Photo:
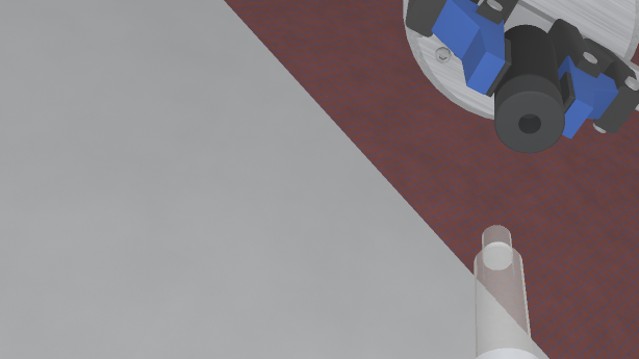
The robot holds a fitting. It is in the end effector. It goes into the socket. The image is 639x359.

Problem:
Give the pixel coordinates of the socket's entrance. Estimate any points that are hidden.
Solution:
(529, 123)
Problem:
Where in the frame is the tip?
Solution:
(496, 236)
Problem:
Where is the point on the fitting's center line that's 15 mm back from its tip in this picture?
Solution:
(500, 294)
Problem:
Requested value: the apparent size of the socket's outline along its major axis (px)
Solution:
23
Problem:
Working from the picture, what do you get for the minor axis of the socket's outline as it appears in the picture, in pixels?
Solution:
20
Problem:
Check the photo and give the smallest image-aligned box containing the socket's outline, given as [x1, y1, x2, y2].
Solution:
[518, 113, 541, 133]
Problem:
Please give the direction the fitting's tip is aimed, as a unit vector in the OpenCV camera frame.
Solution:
[-0.04, -0.56, 0.83]
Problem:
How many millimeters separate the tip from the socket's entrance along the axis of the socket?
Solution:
57.6 mm
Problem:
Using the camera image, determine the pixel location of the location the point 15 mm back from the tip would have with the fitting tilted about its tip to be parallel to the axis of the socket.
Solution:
(496, 300)
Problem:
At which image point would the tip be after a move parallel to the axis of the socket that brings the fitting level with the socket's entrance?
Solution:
(496, 78)
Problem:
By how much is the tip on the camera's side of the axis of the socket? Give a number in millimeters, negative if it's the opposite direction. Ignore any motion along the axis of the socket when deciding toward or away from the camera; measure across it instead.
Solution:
+12.4
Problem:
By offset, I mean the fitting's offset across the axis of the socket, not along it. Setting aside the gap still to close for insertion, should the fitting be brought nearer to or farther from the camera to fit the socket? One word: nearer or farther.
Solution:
farther
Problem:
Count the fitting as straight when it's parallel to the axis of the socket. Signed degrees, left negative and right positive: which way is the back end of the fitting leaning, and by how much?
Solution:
+2.4°
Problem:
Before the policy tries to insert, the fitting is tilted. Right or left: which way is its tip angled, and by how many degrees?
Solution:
Left, 2.4 degrees
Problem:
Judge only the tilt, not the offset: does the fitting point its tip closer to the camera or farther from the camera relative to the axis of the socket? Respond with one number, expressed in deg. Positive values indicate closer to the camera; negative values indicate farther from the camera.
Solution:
-3.9
